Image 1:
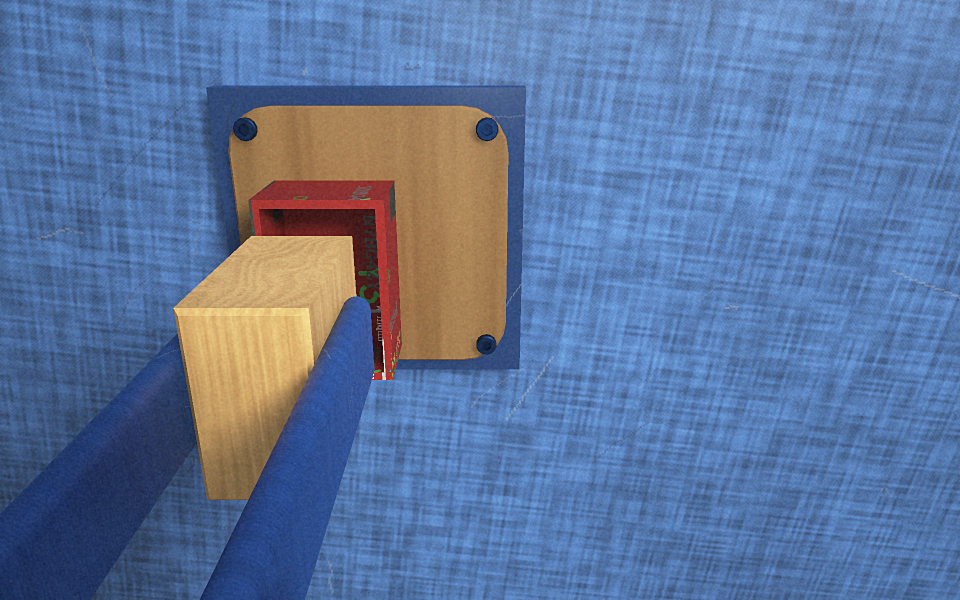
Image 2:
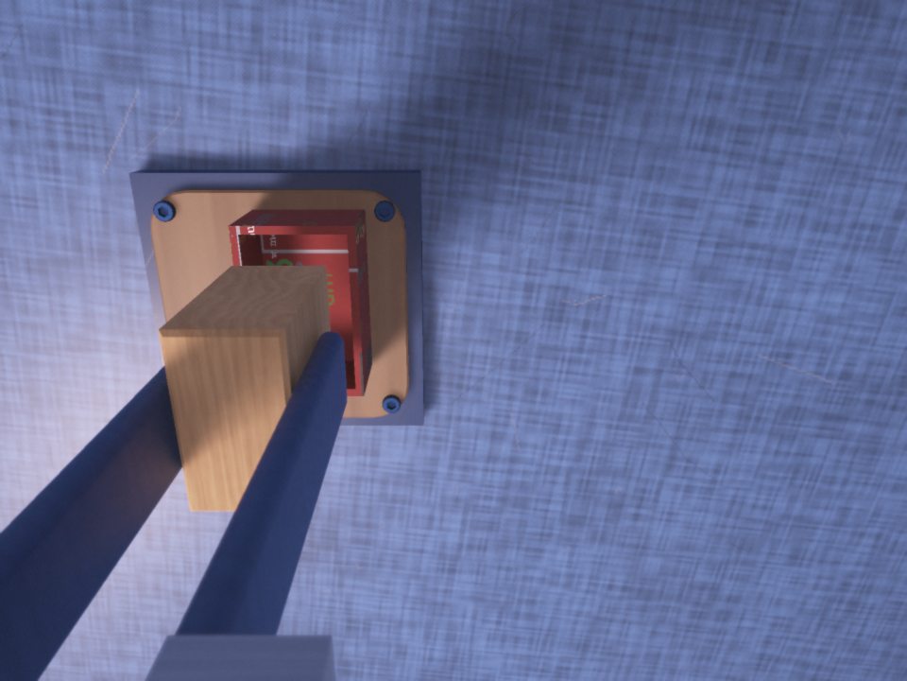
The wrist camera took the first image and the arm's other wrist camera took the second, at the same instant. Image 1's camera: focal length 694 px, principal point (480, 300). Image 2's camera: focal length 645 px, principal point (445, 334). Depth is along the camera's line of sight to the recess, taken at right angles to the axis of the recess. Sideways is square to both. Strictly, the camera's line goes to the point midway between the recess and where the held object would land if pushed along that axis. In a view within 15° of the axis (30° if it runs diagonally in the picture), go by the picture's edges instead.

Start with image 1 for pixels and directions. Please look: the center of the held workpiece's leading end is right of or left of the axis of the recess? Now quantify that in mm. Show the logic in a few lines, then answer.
Leading end at (310, 314), recess at (324, 294)
Gap along the axis ≈ 14.6 mm
Pushed straight in, it lands at (324, 291)
Its miss has a component of 1.9 px left
Scale that way ≈ 4.2 px/mm
Offset = 1.9 / 4.2 = 0.5 mm
Final answer: Left, 0.5 mm
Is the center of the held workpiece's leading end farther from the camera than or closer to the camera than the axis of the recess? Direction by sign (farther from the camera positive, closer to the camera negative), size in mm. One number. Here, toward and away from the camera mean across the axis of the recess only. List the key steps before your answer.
Image 1: leading end at (310, 314), recess at (324, 294)
Image 2: leading end at (287, 339), recess at (299, 315)
Let g be the gap along the axis, d the offset away from image 1's camera, and s the offset to the right in image 1
s ≈ -0.4 mm
In image 1 it looks 5.4 mm out along the axis: 0.41 g + 0.91 d = 5.4
In image 2 it looks 6.5 mm out along the axis: 0.4 g - 0.92 d + 0.02 s = 6.5
Solving: g = 14.7 mm, d = -0.7 mm
Final answer: -0.7
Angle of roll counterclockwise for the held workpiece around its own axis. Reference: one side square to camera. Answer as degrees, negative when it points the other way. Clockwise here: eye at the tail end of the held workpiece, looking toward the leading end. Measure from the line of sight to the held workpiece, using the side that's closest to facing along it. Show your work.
Across its leading end, its midline runs from (266, 314) to (354, 314)
Square to the camera, that would run from (270, 292) to (349, 335)
So it's rolled about 32° counterclockwise
Final answer: 32
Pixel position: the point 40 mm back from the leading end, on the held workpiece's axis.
(256, 406)
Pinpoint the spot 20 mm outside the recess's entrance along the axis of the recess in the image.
(305, 327)
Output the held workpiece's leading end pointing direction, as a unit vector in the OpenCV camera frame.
[0.00, -0.37, 0.93]
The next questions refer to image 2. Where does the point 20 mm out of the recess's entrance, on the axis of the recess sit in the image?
(281, 345)
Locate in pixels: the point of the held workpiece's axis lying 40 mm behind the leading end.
(236, 422)
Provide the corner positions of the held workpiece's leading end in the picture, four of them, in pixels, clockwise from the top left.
(237, 268), (322, 268), (332, 404), (254, 404)
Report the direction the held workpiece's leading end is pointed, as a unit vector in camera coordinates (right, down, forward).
[0.00, -0.37, 0.93]
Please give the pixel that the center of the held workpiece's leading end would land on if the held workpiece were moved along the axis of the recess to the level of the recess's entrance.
(299, 318)
